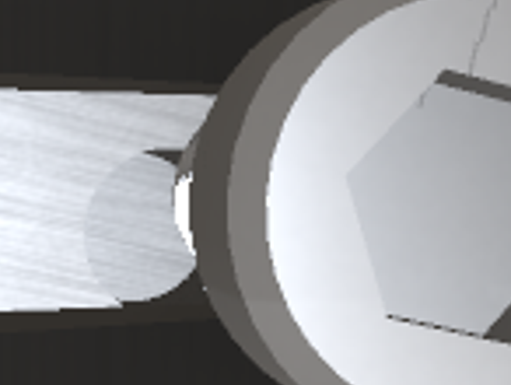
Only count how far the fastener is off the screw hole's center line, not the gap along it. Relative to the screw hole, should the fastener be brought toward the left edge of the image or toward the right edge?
It should be brought toward the left edge.

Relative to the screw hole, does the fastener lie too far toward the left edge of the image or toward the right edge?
It lies too far toward the right edge.

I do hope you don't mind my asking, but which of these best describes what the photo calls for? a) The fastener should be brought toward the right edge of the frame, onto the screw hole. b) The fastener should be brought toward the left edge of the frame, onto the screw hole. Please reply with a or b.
b

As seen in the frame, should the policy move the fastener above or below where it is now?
Below

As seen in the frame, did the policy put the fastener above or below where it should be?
Above

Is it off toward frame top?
Yes
